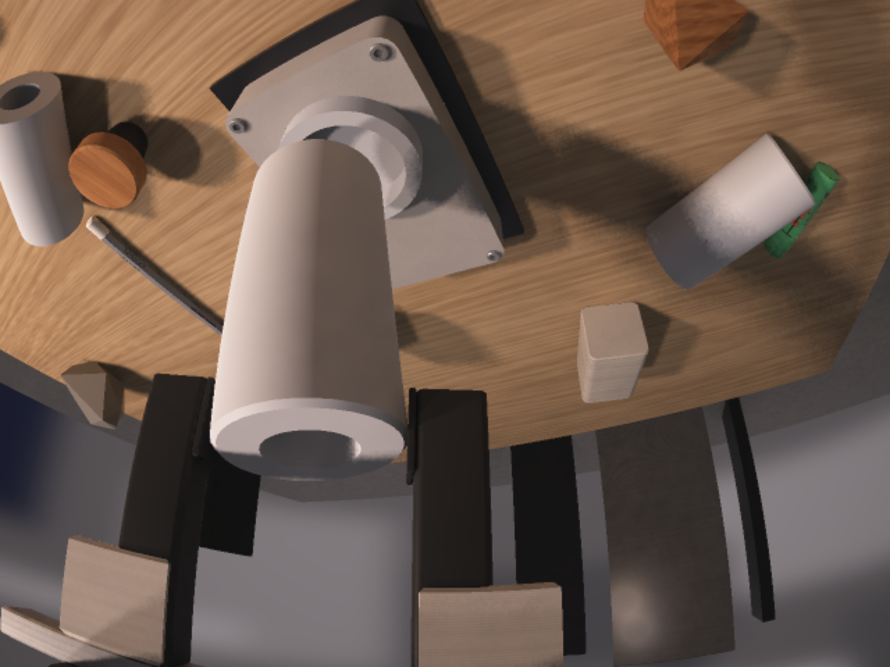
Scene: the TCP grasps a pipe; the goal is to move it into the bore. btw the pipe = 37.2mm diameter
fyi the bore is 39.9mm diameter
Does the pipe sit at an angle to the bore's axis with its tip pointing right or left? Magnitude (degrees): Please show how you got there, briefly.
Tip at (317, 195)
50 mm back along its center line: (309, 338)
If it were straight, that would be at (282, 349)
The difference has a component of 25.5 px right
At about 4.55 px/mm, that's 25.5 / 4.55 = 5.6 mm
Its tail end leans asin(5.6 / 50) = 6° that way, so its tip points left
=> 6° left
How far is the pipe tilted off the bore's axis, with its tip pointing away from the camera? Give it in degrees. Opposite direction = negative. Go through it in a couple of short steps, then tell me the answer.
Tip at (317, 195)
50 mm back along its center line: (309, 338)
If it were straight, that would be at (282, 349)
The difference has a component of 13.4 px closer to the camera
At about 2.18 px/mm, that's 13.4 / 2.18 = 6.1 mm
Its tail end leans asin(6.1 / 50) = 7° that way, so its tip points farther from the camera
=> 7
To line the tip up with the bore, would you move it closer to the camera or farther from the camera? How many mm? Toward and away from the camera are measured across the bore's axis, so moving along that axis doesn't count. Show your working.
Tip at (317, 195), bore at (347, 173)
Gap along the axis ≈ 25.4 mm
Pushed straight in, it lands at (331, 143)
Its miss has a component of 26.0 px closer to the camera
Scale that way ≈ 2.33 px/mm
Offset = 26.0 / 2.33 = 11.2 mm
=> 11.2 mm farther
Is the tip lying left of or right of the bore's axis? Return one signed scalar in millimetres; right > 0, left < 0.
-7.6
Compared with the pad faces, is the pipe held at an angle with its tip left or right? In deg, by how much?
8° left
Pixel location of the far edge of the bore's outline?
(336, 213)
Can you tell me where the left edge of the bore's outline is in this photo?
(290, 161)
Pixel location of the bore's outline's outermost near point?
(360, 127)
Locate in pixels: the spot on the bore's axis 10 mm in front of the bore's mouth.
(343, 192)
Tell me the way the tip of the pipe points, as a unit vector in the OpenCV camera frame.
[-0.14, -0.81, 0.57]
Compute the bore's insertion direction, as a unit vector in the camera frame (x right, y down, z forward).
[0.00, -0.86, 0.51]
